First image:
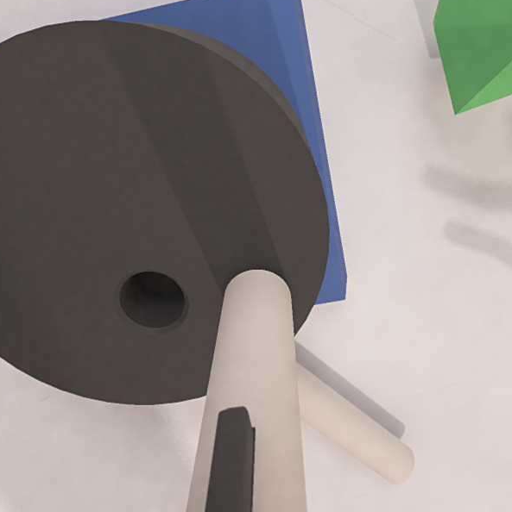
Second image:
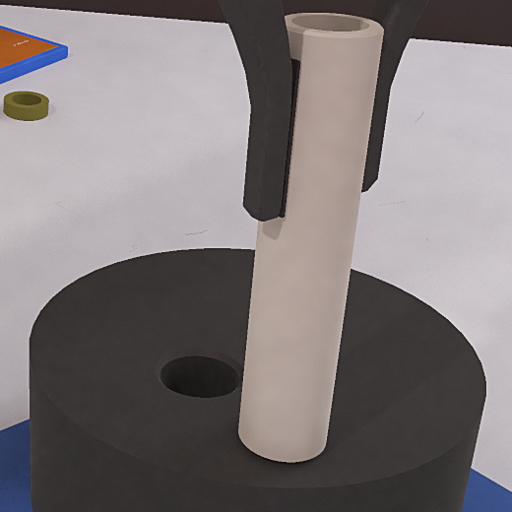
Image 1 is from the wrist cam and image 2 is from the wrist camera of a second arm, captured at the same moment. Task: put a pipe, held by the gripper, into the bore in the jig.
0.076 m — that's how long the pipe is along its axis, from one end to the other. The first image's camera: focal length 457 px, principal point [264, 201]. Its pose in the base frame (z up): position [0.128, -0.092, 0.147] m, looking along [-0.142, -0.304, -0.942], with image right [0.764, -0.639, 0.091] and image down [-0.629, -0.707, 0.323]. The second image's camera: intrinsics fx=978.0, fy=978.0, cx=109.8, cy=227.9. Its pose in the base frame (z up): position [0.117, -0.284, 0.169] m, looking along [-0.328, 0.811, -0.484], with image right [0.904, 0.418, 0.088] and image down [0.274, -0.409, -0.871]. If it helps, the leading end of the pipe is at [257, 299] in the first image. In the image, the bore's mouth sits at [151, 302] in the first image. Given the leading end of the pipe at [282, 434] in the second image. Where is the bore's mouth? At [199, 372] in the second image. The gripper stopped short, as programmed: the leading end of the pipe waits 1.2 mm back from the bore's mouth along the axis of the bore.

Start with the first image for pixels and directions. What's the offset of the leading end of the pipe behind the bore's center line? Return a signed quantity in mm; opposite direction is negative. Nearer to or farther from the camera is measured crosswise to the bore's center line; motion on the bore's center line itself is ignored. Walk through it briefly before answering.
The first image: tip at [257, 299], bore at [151, 302]
The second image: tip at [282, 434], bore at [199, 372]
Let g be the gap along the axis, d the offset away from the first image's camera, and s the offset to the right in the first image
s ≈ 24.7 mm
In the first image it looks -9.8 mm out along the axis: 0.58 g + 0.8 d - 0.15 s = -9.8
In the second image it looks -10.1 mm out along the axis: 0.85 g - 0.16 d - 0.51 s = -10.1
Solving: g = 1.3 mm, d = -8.6 mm
Final answer: -8.6
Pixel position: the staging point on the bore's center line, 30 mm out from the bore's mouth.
[110, 393]
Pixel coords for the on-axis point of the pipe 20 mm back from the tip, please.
[254, 354]
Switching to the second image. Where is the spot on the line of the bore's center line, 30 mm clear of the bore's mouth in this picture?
[209, 239]
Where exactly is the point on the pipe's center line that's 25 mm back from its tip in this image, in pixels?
[296, 315]
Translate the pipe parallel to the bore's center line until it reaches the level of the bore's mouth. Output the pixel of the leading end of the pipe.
[281, 440]
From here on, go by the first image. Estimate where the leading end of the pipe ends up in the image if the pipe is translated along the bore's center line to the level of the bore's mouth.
[257, 296]
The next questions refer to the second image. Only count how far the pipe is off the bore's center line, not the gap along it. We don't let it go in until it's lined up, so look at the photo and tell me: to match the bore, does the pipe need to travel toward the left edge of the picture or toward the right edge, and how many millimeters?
Toward the left edge, 16.8 mm
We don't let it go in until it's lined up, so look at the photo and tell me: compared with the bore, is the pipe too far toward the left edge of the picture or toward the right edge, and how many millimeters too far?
Toward the right edge, 16.8 mm
